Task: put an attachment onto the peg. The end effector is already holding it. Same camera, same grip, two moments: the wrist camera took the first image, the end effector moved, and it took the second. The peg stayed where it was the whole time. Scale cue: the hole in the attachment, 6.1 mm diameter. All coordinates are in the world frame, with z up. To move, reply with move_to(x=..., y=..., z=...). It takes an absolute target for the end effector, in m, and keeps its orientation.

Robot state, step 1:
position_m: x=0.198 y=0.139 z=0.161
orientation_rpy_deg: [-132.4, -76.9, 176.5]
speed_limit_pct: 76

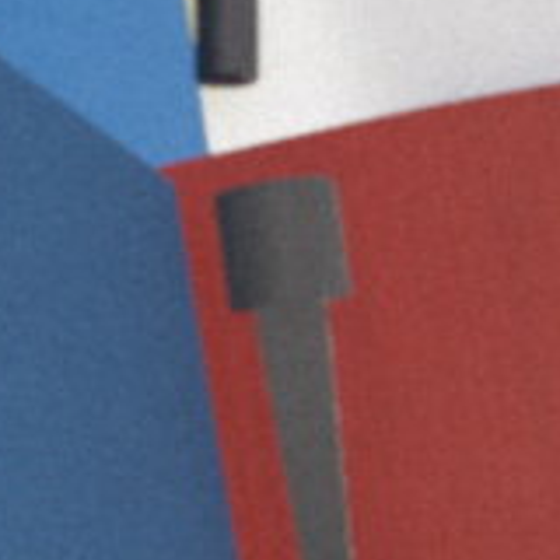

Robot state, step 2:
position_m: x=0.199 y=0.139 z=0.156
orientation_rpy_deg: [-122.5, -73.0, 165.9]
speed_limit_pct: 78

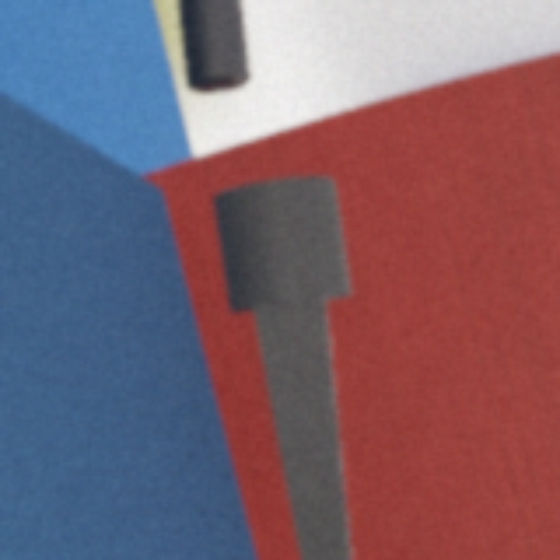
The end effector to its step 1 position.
move_to(x=0.198, y=0.139, z=0.161)

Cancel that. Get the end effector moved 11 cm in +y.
move_to(x=0.199, y=0.249, z=0.156)
